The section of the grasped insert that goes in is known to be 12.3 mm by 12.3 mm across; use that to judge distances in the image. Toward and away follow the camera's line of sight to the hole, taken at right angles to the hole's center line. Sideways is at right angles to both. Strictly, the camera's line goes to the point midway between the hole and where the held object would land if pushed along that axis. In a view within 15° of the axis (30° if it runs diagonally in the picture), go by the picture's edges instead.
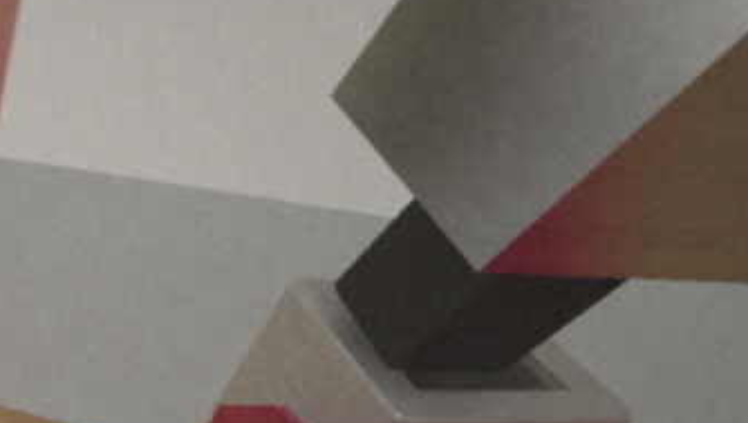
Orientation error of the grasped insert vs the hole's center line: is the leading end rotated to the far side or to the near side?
far side

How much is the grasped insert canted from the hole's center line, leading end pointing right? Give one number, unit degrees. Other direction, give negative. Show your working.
Leading end at (411, 329)
20 mm back along its center line: (606, 155)
If it were straight, that would be at (565, 137)
The difference has a component of 46.9 px right
At about 15.07 px/mm, that's 46.9 / 15.07 = 3.1 mm
Its rear end leans asin(3.1 / 20) = 9° that way, so its leading end points left
Final answer: -9

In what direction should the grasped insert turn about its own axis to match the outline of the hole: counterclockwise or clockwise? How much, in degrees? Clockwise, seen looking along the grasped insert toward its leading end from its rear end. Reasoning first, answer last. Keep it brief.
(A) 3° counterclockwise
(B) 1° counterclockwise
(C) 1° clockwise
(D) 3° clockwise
Across its leading end, its midline runs from (383, 291) to (441, 372)
Matched to the hole, that would run from (385, 291) to (438, 371)
So it's rolled about 3° counterclockwise
Final answer: D
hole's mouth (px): (447, 341)
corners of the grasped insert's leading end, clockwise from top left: (334, 289), (431, 293), (493, 373), (388, 370)
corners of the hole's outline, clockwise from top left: (348, 301), (471, 302), (559, 385), (420, 385)
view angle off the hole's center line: 63°
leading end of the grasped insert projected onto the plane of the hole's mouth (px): (402, 340)
